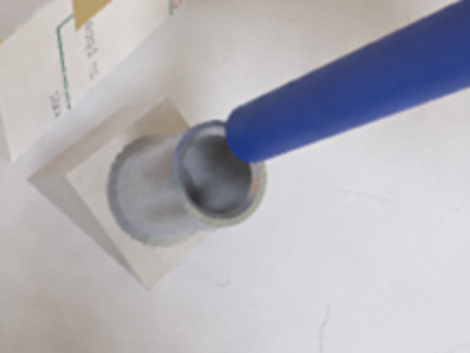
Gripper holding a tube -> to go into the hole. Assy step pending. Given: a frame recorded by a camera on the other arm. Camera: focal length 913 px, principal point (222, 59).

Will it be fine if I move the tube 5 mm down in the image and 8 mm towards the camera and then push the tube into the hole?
Not yet. Tilt the tube's rear end 2° down in the image, pivoting on its tip. Then make that move, and guide it straight in.
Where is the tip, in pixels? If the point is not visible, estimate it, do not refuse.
(251, 133)
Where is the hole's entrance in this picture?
(220, 172)
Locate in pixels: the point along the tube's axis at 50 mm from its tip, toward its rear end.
(419, 63)
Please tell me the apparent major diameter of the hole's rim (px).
80 px
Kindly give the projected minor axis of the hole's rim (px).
70 px
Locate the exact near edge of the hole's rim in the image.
(186, 183)
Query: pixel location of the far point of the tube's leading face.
(275, 126)
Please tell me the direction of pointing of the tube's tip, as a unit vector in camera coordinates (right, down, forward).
[-0.47, 0.27, 0.84]
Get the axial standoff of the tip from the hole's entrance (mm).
2 mm
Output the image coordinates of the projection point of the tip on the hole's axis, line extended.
(224, 171)
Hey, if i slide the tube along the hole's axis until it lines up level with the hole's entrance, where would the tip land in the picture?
(247, 134)
